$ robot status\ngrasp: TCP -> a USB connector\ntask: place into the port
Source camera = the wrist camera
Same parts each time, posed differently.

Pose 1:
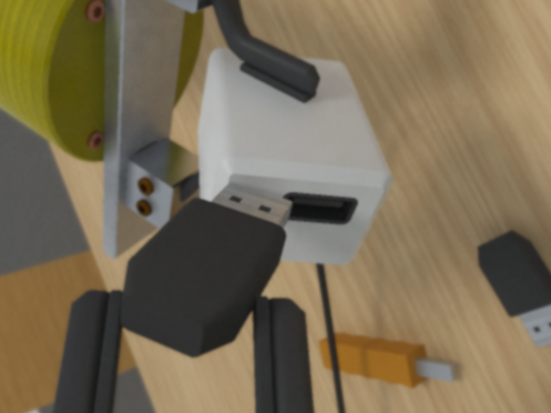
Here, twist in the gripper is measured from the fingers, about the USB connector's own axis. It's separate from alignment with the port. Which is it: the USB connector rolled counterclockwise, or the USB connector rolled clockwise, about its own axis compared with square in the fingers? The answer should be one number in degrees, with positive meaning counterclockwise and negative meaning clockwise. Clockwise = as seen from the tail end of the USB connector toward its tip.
-5
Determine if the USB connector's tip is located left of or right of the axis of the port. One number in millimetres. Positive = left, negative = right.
+10.2
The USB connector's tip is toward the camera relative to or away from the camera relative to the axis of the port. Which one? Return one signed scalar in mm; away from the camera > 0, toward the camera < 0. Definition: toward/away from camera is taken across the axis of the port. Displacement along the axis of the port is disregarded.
-7.7

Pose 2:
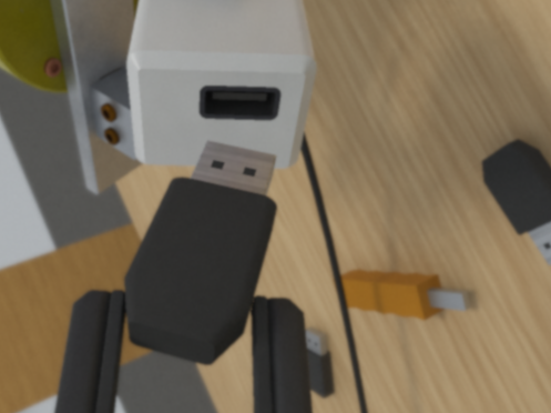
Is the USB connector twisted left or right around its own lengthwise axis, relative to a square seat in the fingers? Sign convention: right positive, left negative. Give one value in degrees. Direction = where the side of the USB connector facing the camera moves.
0
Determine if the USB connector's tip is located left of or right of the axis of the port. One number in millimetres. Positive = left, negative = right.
+0.2
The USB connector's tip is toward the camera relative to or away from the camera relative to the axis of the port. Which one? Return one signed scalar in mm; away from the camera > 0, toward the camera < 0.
+2.5

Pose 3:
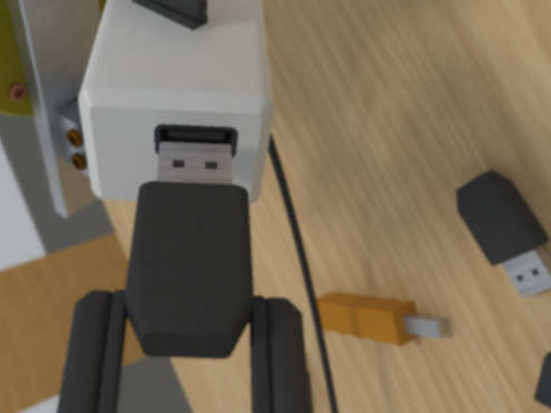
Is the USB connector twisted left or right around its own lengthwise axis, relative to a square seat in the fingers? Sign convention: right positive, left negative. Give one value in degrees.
0
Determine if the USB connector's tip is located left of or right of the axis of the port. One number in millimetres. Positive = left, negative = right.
0.0
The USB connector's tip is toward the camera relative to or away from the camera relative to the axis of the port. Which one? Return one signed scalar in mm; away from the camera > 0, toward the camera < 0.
0.0

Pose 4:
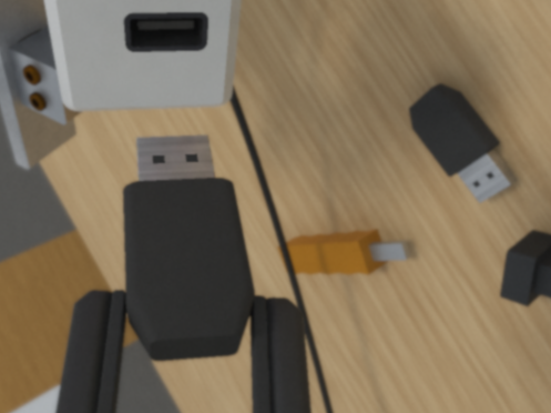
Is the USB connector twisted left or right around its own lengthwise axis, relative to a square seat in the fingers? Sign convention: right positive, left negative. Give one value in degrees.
0
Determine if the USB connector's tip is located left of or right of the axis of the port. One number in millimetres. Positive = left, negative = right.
+1.6
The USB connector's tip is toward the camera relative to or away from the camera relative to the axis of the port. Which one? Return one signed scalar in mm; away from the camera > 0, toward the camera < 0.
+10.7

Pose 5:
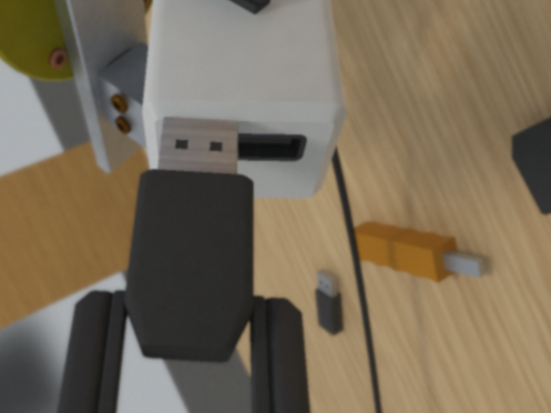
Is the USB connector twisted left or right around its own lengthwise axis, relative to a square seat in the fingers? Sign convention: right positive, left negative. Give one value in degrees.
0
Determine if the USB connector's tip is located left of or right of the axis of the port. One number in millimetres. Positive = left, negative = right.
+10.3
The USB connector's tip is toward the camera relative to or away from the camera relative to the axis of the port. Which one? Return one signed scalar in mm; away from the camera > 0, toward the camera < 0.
-5.8

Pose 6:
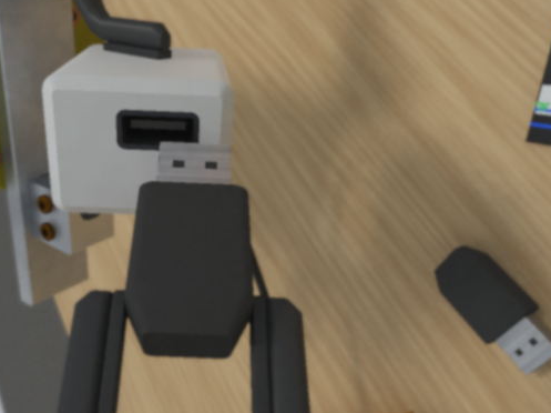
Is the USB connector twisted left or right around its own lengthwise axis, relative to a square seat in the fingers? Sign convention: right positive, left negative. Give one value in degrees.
0
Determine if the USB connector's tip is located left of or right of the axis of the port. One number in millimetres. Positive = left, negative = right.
-6.9
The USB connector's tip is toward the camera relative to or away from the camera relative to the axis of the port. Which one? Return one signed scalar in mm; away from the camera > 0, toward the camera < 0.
+2.0

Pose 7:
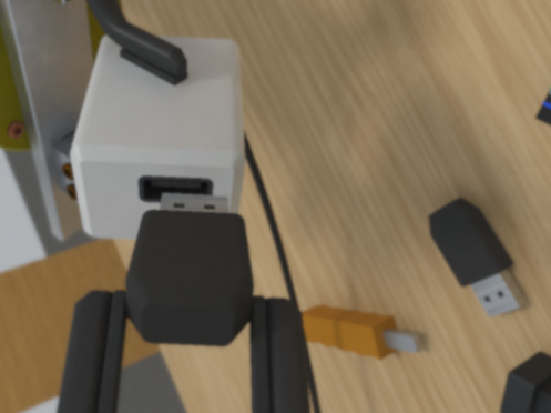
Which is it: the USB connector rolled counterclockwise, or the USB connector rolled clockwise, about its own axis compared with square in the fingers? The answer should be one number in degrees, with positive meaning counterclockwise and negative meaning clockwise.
0
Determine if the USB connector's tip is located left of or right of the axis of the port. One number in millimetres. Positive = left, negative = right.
-3.7
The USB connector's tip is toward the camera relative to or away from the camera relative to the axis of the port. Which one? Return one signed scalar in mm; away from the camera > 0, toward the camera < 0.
-2.2

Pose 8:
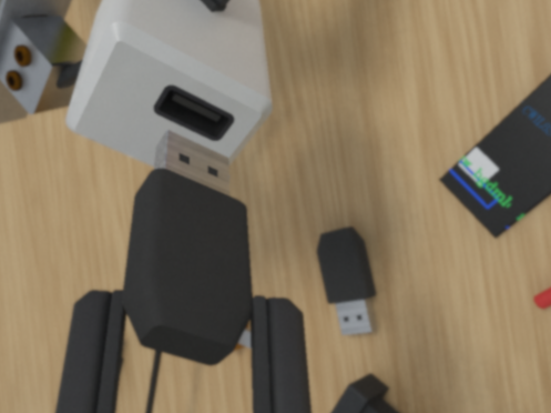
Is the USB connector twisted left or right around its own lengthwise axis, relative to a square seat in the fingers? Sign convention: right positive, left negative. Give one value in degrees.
+27
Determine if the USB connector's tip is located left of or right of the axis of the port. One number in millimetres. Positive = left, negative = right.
0.0
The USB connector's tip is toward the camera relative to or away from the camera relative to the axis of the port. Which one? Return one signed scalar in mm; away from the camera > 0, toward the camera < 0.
0.0
